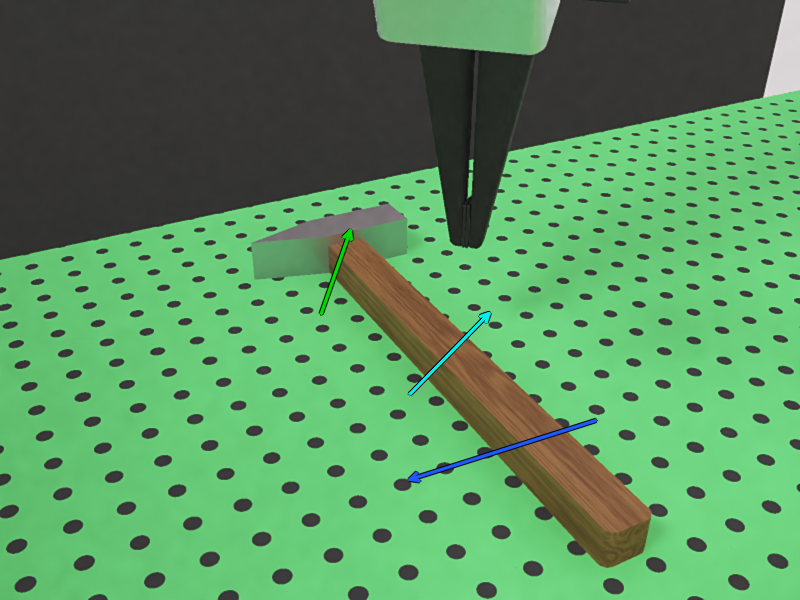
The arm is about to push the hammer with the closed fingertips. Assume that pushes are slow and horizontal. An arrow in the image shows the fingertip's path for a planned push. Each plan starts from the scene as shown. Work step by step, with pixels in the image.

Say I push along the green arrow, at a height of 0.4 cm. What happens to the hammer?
Center of mass: [356, 256]
Path: [321, 313] to [350, 230]
Looking along the push, its line passes 1.1 cm left of the center of mass.
Pushing on the left turns it clockwise.
Answer: It slides, and turns clockwise by about 25° (seen from above).

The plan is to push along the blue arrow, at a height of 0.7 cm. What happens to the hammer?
Center of mass: [356, 256]
Path: [595, 420] to [410, 479]
Looking along the push, its line passes 17.5 cm left of the center of mass.
Pushing on the left turns it clockwise.
Answer: It slides, and turns clockwise by about 20° (seen from above).
